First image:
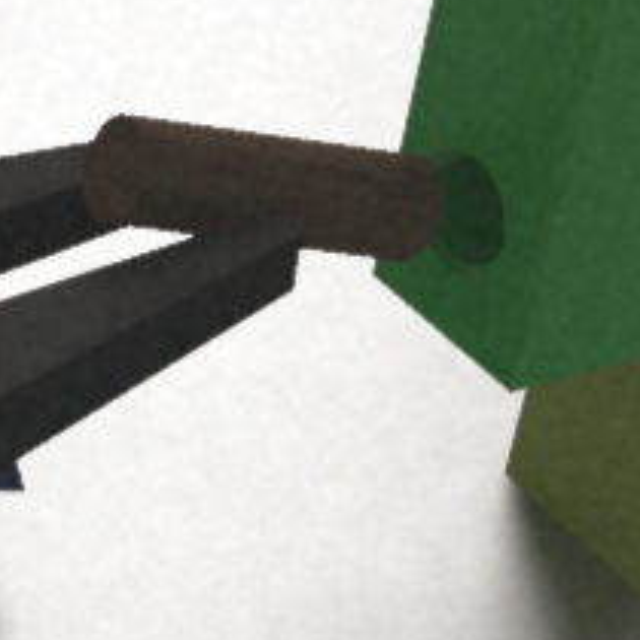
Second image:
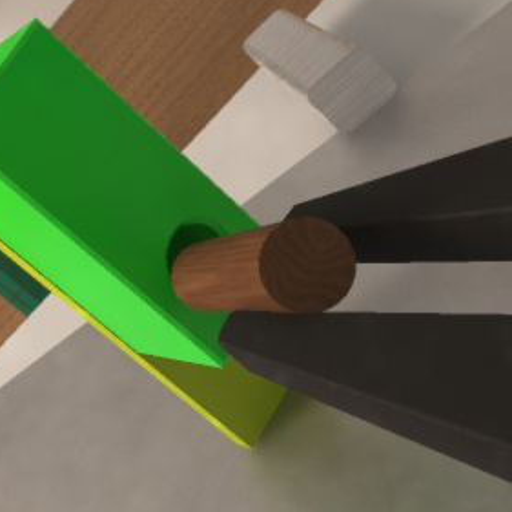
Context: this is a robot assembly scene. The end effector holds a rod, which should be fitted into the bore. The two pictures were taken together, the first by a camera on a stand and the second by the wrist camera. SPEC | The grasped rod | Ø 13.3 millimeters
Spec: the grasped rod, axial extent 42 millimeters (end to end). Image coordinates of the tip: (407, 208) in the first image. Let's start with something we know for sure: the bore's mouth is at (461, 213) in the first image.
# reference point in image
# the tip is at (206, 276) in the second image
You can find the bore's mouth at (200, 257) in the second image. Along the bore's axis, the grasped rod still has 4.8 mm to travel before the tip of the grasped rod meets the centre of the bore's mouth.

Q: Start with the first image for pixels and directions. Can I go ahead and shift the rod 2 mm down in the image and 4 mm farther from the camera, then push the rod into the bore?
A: No. That move goes the wrong way. Swing the rod's rear end 18 deg down in the image and 4 deg farther from the camera, pivoting on its tip. Move the rod 2 mm down in the image and 4 mm closer to the camera. Then push it straight in.
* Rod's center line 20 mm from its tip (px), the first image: (271, 189)
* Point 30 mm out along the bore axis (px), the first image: (255, 266)
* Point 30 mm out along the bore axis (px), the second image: (316, 255)
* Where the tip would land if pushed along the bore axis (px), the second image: (191, 276)
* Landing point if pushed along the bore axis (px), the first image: (439, 199)
